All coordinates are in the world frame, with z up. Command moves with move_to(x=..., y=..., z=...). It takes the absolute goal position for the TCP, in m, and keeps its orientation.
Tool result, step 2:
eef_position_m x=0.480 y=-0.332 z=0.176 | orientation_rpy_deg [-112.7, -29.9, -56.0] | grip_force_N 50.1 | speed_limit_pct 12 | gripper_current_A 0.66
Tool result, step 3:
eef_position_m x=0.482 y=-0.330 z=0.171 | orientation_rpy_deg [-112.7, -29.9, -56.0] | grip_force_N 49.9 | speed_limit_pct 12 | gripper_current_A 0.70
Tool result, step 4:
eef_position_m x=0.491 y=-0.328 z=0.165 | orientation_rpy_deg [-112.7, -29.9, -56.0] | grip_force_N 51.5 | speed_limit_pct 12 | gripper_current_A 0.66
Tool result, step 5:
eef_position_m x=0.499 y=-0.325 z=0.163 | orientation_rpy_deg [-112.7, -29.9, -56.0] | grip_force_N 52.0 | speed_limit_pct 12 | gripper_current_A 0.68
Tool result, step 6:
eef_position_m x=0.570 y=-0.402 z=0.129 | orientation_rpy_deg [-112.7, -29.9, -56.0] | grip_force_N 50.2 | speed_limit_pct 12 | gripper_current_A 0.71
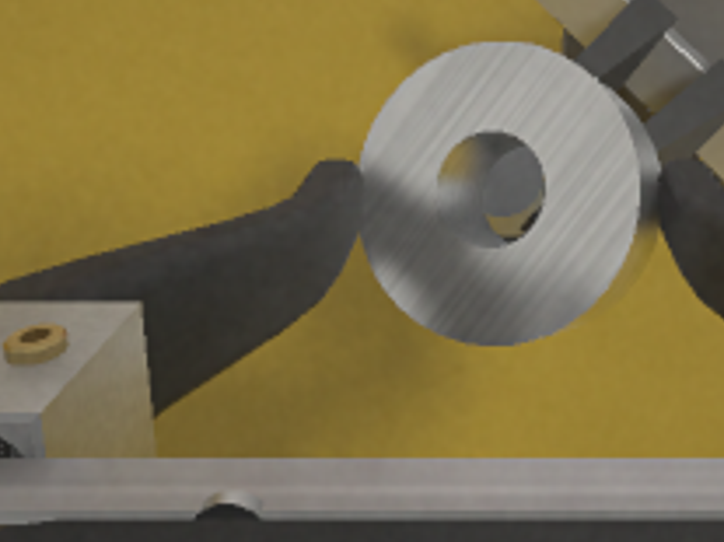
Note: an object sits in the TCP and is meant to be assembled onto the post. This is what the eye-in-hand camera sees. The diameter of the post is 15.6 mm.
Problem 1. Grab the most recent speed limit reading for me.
12%
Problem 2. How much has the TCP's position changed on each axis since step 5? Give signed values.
x=0.071 y=-0.077 z=-0.034
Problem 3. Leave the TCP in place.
move_to(x=0.570, y=-0.402, z=0.129)
